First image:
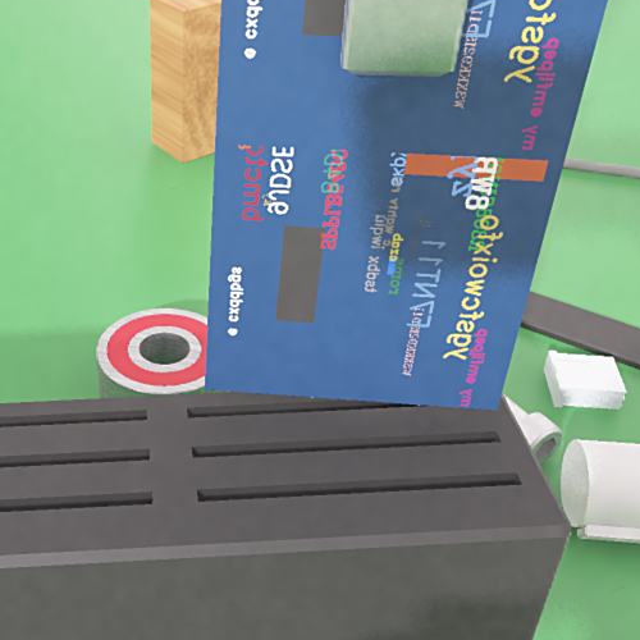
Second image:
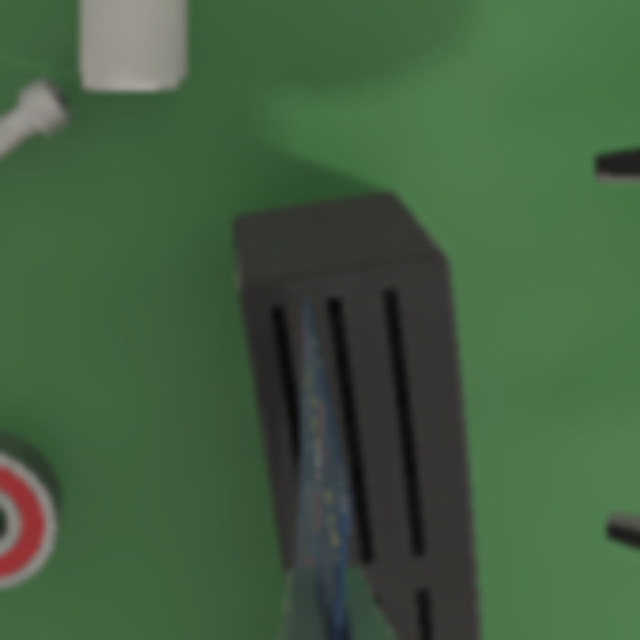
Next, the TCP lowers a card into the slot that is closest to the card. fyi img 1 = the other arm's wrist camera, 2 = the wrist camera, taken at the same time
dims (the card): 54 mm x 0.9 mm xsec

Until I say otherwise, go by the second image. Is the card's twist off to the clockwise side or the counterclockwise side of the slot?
clockwise

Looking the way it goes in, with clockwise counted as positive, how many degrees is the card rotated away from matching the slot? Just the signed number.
+9

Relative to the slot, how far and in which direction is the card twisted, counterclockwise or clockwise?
It's twisted 9° clockwise.

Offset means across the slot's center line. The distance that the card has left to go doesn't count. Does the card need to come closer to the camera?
No.

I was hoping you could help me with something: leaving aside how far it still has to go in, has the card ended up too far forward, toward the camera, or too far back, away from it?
forward

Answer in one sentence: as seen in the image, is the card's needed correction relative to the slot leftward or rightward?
Its needed correction is leftward.
